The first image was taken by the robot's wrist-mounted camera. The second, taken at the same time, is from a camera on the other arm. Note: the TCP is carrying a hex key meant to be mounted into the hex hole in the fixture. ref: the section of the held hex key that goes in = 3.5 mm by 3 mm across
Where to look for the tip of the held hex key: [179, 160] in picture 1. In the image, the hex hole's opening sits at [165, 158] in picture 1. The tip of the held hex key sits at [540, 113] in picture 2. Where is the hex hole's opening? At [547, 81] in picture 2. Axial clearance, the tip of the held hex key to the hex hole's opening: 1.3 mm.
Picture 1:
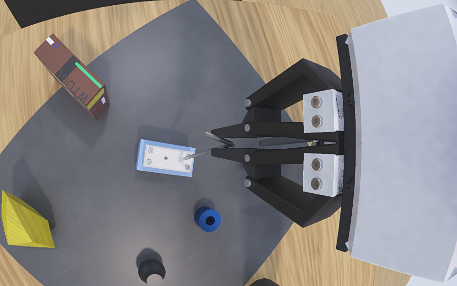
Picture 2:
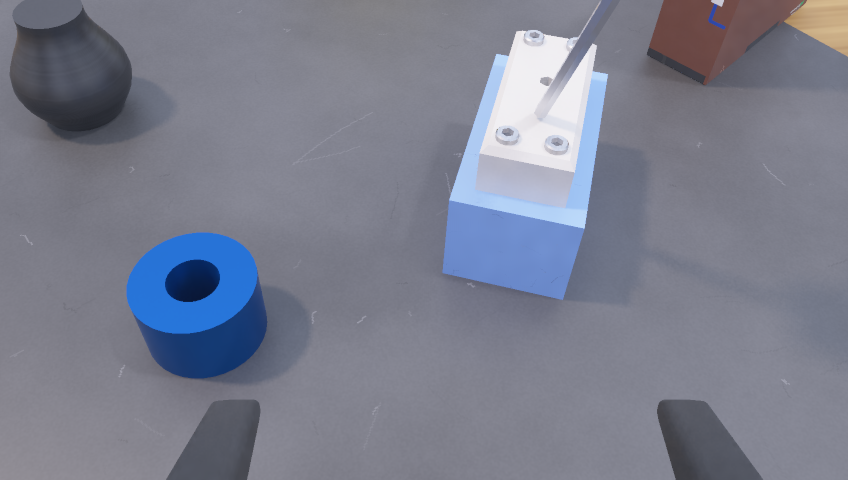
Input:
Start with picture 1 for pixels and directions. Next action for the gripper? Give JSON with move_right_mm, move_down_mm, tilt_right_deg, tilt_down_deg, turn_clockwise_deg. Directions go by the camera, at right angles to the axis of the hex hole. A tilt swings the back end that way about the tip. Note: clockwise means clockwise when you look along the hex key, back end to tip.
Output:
{"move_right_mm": -14.9, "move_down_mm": -1.9, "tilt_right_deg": -17, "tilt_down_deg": 10, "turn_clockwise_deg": -4}
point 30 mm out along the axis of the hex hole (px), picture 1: [171, 158]
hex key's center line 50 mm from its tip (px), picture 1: [208, 151]
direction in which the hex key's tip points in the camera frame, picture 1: [-0.69, 0.22, 0.69]
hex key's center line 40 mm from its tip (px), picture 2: [605, 8]
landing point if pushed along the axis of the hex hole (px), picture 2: [539, 117]
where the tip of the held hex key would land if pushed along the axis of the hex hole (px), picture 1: [179, 160]
